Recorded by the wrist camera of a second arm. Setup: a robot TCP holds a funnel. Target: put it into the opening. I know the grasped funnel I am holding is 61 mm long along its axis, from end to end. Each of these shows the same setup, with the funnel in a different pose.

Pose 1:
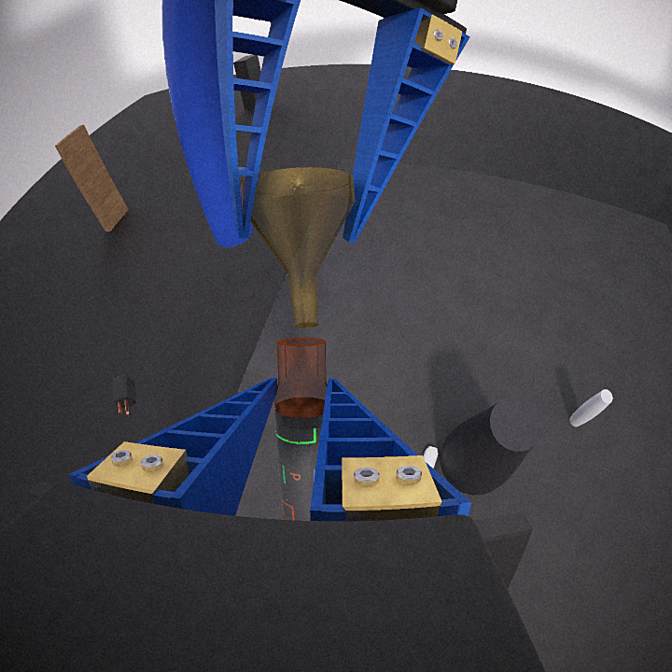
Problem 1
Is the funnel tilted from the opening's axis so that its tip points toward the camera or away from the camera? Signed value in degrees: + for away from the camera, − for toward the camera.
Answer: +2
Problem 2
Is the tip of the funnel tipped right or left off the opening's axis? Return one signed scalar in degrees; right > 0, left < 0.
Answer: +4

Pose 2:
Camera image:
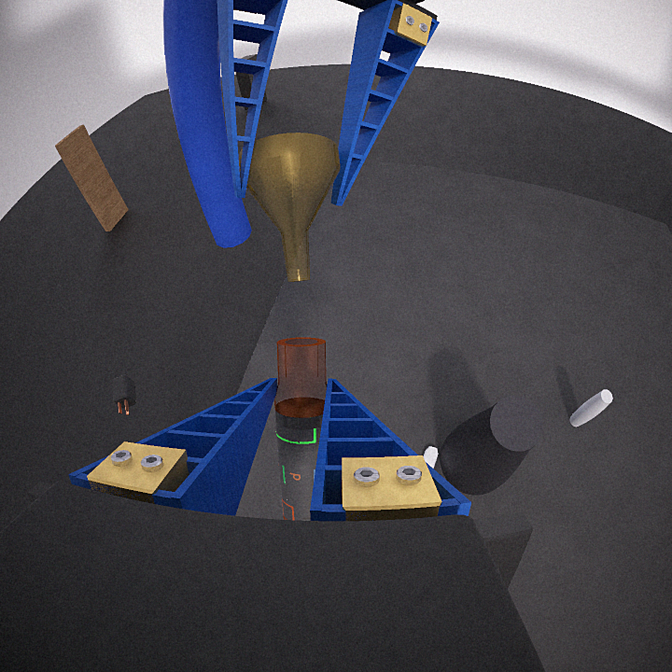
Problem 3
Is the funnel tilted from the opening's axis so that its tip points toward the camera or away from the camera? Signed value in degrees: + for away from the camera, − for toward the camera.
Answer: -2
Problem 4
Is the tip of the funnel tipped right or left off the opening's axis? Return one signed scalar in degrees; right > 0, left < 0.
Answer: +5

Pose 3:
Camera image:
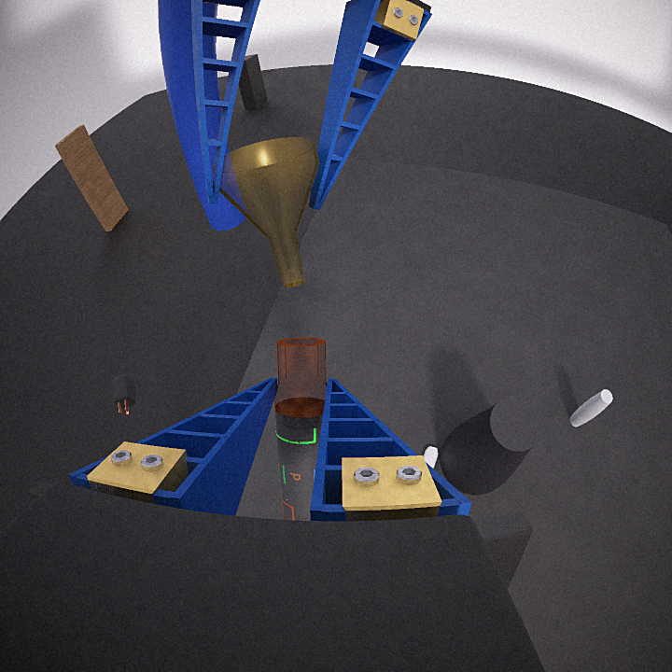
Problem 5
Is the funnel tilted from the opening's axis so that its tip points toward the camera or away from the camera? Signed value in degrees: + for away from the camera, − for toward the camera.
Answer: +6
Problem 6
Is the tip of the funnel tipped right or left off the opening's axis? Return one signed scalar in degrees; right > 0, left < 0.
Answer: +13

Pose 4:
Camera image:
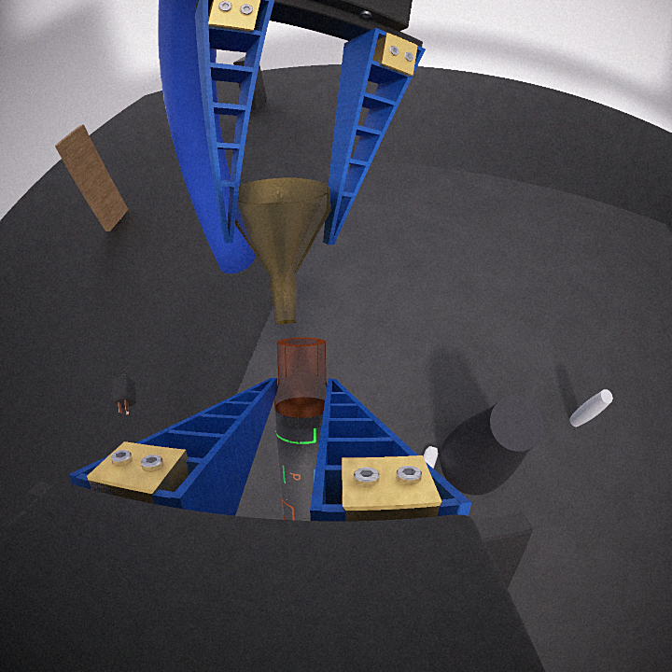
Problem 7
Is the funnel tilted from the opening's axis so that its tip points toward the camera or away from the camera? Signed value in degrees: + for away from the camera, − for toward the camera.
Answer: -1
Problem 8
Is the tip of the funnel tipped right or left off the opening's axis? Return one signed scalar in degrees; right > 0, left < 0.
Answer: +3

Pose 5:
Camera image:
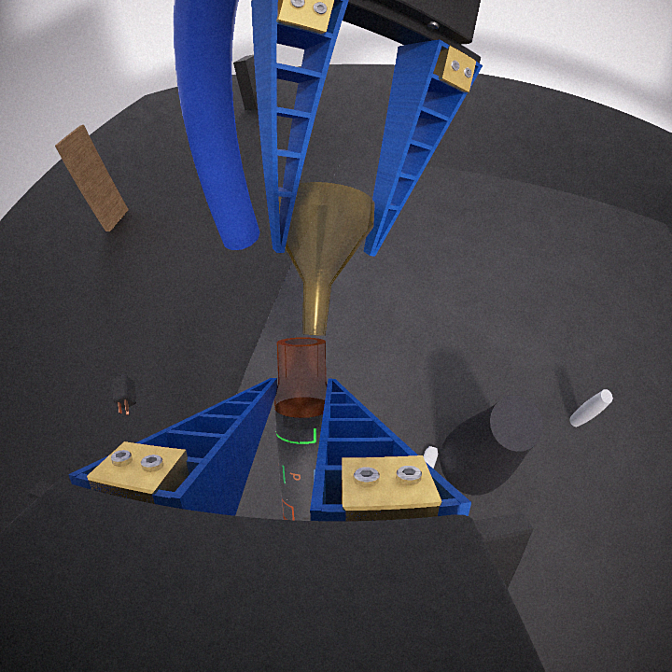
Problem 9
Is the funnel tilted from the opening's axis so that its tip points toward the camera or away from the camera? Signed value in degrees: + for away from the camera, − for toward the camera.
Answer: -9
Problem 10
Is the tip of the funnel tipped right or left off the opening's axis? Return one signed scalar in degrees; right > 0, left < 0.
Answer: -5

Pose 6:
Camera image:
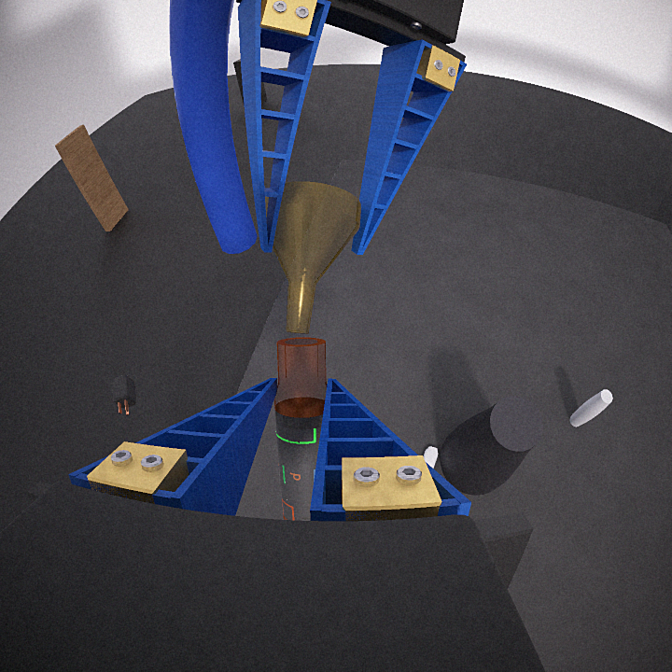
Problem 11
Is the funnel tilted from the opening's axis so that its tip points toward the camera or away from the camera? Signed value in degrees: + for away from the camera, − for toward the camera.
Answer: -11
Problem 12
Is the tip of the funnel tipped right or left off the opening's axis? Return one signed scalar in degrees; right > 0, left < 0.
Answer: -6

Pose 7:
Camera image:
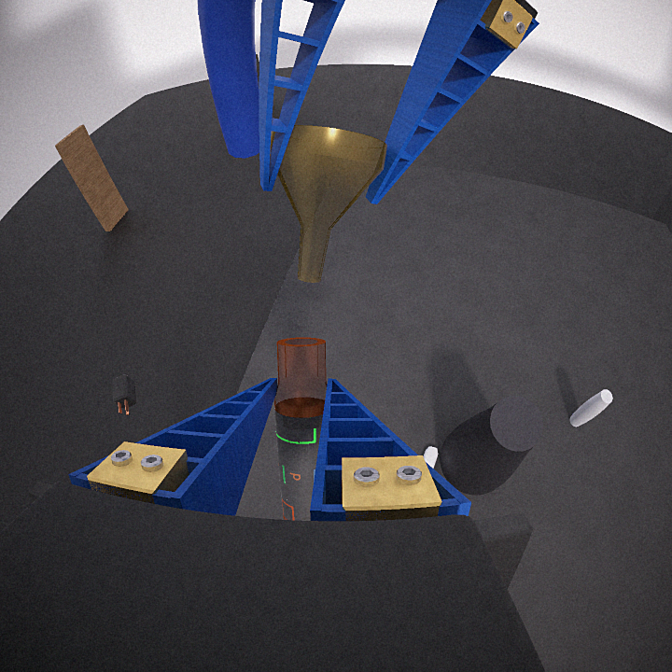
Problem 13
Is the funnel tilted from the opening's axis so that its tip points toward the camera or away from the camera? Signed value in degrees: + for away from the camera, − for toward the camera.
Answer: +15
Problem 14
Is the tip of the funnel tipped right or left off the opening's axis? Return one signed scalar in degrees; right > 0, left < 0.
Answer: -7

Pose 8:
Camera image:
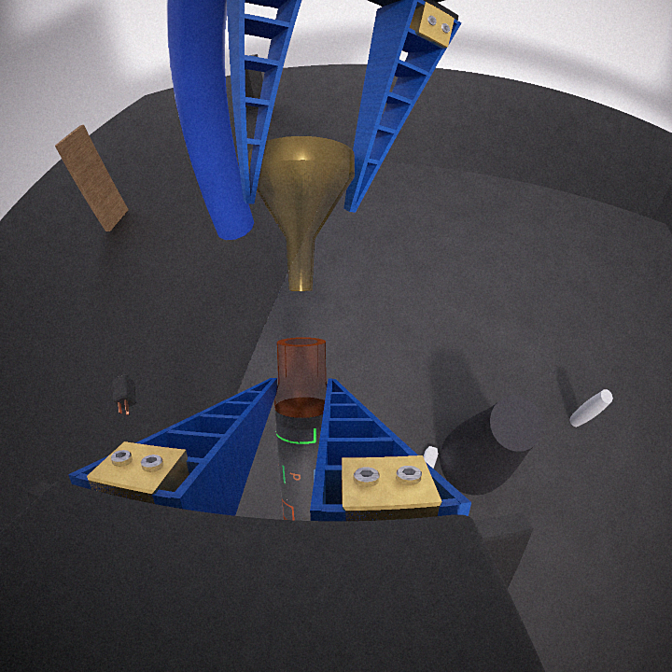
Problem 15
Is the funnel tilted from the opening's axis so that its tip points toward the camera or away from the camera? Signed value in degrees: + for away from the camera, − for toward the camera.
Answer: 0
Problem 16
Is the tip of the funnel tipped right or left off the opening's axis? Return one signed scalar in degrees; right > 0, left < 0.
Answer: 0
